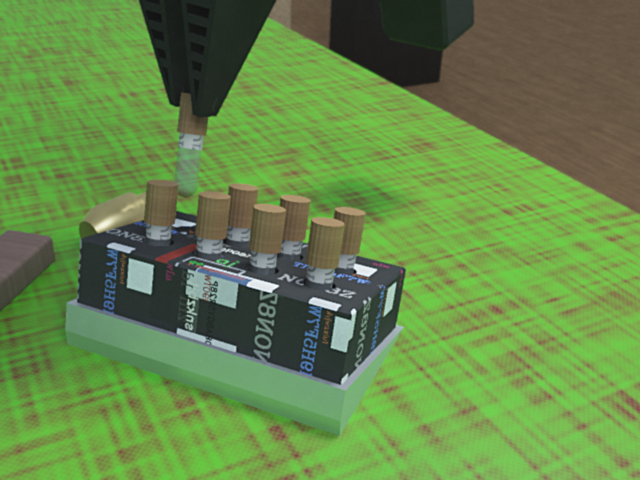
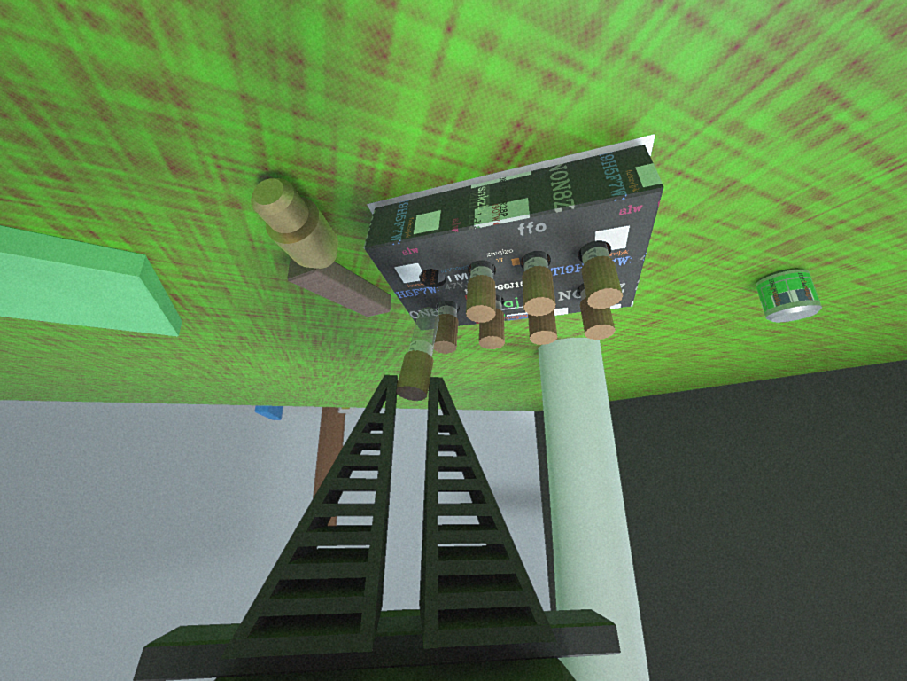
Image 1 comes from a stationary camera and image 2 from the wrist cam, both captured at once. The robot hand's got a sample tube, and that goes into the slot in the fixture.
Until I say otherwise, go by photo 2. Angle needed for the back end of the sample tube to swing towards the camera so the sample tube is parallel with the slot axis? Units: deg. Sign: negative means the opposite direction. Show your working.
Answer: Tip at (430, 310)
30 mm back along its center line: (414, 380)
If it were straight, that would be at (420, 384)
The difference has a component of 2.9 px closer to the camera
At about 1.22 px/mm, that's 2.9 / 1.22 = 2.4 mm
Its back end leans asin(2.4 / 30) = 5° that way, so its tip points farther from the camera
Answer: -5
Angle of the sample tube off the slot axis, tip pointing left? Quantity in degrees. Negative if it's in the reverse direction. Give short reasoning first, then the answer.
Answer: Tip at (430, 310)
30 mm back along its center line: (414, 380)
If it were straight, that would be at (420, 384)
The difference has a component of 7.0 px left
At about 3.09 px/mm, that's 7.0 / 3.09 = 2.3 mm
Its back end leans asin(2.3 / 30) = 4° that way, so its tip points right
Answer: -4
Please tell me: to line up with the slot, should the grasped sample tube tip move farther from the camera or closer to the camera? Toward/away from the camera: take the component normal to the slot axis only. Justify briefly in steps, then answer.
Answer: Photo 2: tip at (430, 310), slot at (432, 278)
Photo 1: tip at (184, 196), slot at (189, 230)
Let g be the gap along the axis, d the offset away from photo 2's camera, and s the offset to the right in photo 2
s ≈ 0.5 mm
In photo 2 it looks 11.8 mm out along the axis: 0.75 g + 0.66 d = 11.8
In photo 1 it looks 11.3 mm out along the axis: 0.96 g - 0.16 d - 0.23 s = 11.3
Solving: g = 12.5 mm, d = 3.7 mm
Answer: Closer
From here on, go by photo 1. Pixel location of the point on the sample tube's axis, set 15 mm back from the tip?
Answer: (189, 153)
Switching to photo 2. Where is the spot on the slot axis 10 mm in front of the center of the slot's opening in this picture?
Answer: (430, 299)
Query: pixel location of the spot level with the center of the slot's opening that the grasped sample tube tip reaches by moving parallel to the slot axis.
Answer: (433, 284)
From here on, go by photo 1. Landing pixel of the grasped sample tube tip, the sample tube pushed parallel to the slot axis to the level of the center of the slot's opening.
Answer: (181, 231)
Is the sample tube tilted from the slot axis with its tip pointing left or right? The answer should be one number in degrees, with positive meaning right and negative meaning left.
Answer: -1
